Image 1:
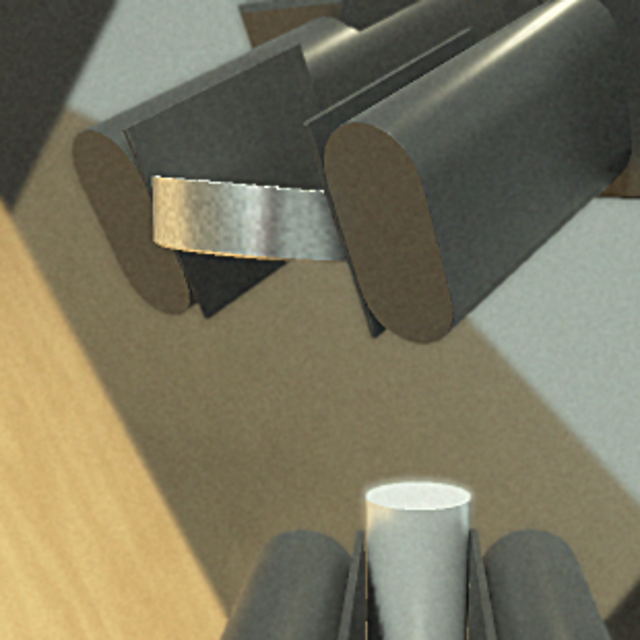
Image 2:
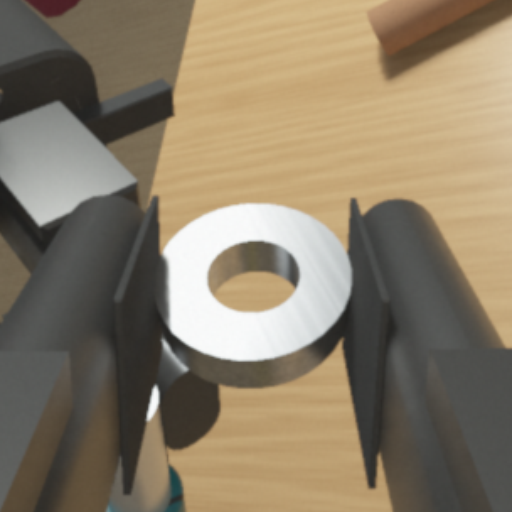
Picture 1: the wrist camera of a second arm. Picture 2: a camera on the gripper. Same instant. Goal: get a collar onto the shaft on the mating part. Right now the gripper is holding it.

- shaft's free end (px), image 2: [120, 400]
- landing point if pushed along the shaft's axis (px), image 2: [254, 402]
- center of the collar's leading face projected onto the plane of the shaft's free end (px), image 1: [282, 464]
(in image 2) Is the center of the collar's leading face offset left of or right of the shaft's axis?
right
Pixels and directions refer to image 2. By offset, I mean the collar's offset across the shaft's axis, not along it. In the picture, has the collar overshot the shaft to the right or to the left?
It has overshot to the right.
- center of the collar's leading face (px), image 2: [255, 306]
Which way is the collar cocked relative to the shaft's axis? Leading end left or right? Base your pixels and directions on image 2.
right
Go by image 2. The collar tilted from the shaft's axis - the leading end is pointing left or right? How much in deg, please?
right, 3°
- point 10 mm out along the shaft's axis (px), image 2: [113, 365]
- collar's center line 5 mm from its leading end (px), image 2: [254, 284]
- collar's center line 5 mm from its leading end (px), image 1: [275, 206]
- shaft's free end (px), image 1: [418, 495]
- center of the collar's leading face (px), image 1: [275, 251]
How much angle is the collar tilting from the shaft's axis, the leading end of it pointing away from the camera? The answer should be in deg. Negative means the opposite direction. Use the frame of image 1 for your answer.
+2
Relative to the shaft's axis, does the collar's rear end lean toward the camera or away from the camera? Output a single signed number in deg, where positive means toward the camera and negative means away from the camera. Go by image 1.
+2
